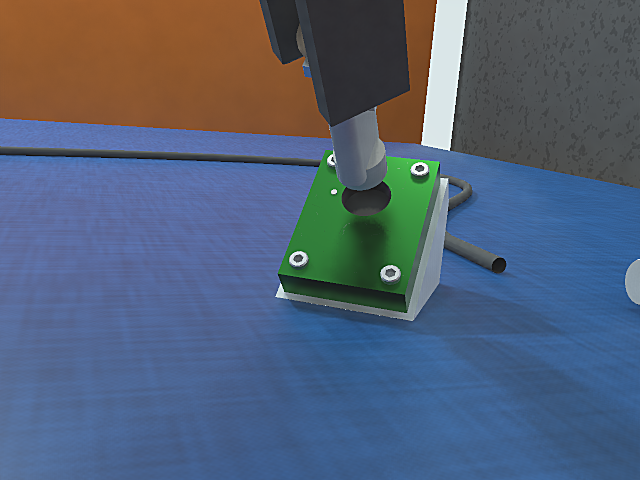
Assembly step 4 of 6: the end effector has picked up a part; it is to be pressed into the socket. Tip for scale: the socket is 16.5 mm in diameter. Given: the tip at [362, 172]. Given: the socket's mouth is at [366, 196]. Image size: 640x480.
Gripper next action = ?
It's lined up and straight, so guide it straight in.
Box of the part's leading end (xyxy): [338, 154, 386, 190]
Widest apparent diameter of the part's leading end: 48 px
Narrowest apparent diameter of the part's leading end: 35 px
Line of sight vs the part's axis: 43°
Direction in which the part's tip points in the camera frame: [0.16, 0.59, 0.79]
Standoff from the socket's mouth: 12 mm
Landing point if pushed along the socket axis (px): [366, 196]
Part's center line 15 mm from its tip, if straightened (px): [356, 138]
